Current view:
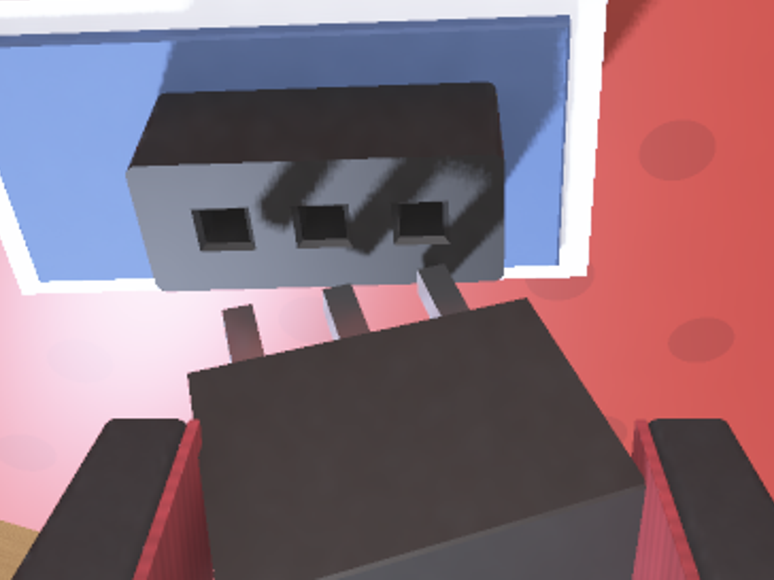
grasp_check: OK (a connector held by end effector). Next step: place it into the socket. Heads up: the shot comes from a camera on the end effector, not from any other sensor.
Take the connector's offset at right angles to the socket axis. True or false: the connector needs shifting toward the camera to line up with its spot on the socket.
True

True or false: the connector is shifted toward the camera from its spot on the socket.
False

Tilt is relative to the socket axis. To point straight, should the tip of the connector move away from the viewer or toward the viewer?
toward

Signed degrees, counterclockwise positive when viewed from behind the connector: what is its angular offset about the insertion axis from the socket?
-2.8

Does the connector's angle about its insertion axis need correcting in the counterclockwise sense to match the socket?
Yes.

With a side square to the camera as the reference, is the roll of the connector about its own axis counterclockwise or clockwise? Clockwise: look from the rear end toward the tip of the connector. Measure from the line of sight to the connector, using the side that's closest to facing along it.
clockwise

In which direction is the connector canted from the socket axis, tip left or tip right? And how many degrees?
16.4° left

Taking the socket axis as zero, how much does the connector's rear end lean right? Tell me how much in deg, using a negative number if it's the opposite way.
+16.4

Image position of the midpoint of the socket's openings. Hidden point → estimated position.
(322, 226)

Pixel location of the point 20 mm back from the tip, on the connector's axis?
(380, 414)

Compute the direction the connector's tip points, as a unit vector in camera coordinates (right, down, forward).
[-0.31, -0.42, 0.85]

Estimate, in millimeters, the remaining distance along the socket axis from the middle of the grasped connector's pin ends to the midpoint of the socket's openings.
5 mm

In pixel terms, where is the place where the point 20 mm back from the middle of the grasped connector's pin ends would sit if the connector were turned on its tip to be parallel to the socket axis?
(322, 438)
